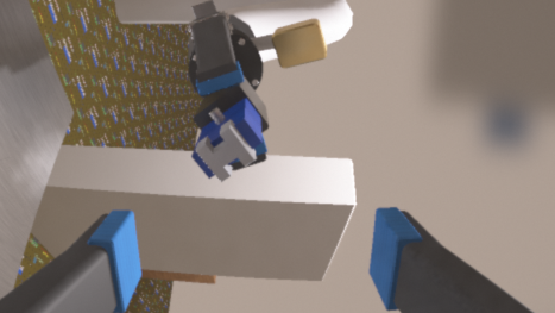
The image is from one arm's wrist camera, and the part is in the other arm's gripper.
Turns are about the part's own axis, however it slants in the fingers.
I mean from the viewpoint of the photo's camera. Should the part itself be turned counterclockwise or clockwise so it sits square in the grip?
Clockwise
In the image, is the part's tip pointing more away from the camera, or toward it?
Toward
